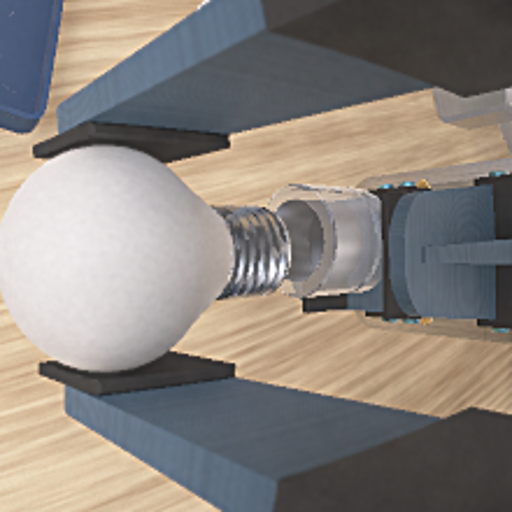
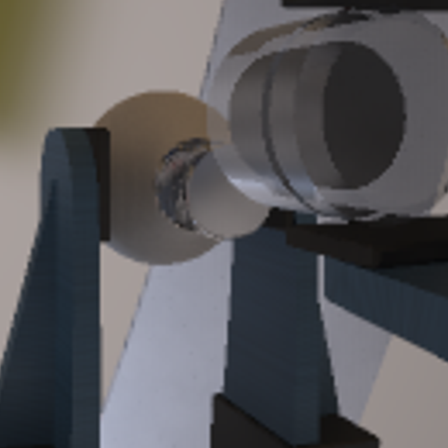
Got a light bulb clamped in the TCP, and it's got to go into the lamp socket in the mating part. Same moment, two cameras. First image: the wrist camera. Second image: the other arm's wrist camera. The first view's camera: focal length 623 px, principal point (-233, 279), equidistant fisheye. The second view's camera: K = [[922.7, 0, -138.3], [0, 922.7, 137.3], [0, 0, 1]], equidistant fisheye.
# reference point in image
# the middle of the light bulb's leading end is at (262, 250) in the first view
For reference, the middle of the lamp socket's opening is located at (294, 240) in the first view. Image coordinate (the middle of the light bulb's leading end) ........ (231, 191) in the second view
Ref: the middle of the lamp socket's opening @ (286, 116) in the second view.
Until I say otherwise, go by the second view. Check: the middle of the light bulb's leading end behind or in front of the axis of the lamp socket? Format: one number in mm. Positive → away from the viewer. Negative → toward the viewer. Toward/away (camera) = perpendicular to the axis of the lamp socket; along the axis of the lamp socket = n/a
2.7
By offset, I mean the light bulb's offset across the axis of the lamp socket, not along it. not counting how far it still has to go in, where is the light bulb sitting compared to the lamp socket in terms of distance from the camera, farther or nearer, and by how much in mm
farther, 2.7 mm
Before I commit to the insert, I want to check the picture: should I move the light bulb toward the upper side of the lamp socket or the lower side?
Move it toward the upper side in the picture.
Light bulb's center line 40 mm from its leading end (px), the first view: (49, 261)
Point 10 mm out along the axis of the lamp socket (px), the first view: (261, 241)
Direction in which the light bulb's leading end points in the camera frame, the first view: [1.00, -0.05, 0.03]
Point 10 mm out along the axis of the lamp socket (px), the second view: (251, 117)
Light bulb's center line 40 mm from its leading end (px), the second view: (147, 175)
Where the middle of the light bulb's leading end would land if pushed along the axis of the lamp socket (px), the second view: (300, 203)
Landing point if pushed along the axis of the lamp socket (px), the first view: (334, 248)
